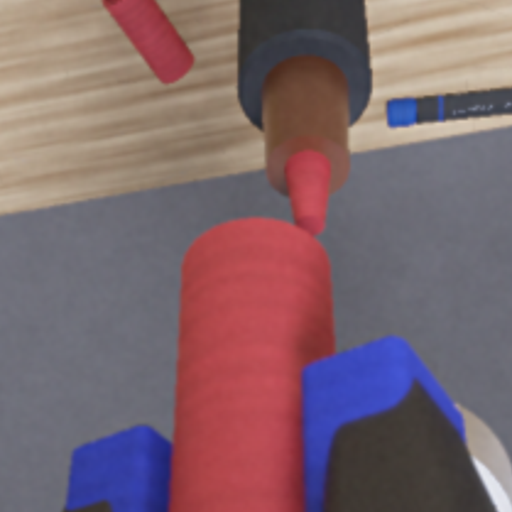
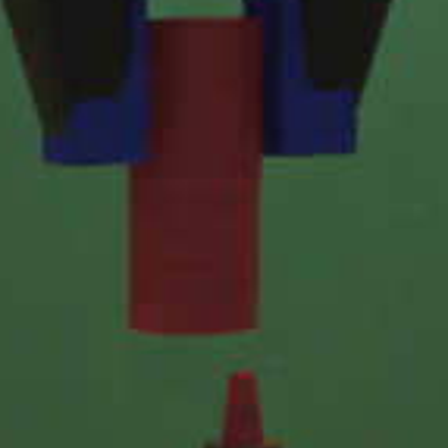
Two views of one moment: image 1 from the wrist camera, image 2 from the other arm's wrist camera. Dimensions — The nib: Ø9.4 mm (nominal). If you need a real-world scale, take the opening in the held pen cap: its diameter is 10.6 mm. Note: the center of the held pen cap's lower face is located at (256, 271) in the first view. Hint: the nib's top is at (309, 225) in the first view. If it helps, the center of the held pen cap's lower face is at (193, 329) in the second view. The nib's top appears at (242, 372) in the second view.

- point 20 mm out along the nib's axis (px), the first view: (316, 396)
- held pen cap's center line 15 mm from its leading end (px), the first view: (257, 399)
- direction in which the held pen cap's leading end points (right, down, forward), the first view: [-0.01, -0.83, 0.56]
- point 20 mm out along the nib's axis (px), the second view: (242, 185)
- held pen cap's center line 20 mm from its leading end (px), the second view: (194, 141)
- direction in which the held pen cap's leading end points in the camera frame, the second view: [0.02, 0.98, 0.20]
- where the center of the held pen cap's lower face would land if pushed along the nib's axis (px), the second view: (193, 373)
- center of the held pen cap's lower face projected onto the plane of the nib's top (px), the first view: (256, 234)
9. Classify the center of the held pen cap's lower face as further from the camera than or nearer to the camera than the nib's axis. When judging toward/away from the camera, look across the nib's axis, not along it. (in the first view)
further
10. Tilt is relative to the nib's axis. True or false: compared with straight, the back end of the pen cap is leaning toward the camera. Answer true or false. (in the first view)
true
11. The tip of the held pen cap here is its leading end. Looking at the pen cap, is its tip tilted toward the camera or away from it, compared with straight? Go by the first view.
away
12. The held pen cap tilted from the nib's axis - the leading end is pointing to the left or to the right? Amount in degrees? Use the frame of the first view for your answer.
0.6° left
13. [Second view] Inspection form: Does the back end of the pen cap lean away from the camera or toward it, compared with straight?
The back end leans 1.5° away from the camera.
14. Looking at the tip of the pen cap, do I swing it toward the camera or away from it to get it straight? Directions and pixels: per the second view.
Away
